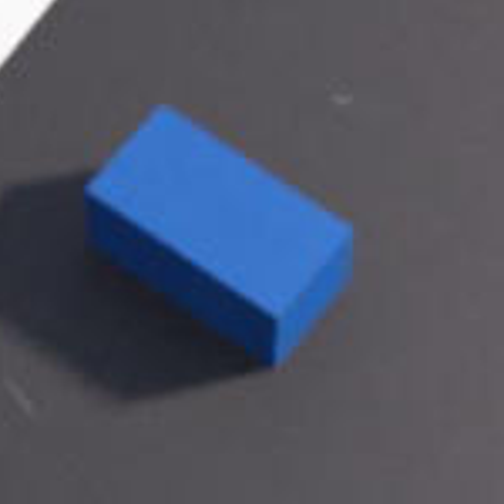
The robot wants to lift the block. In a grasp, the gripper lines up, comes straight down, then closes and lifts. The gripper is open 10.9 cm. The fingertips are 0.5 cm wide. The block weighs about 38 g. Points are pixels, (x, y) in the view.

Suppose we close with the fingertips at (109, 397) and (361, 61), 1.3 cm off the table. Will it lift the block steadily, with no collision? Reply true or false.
true
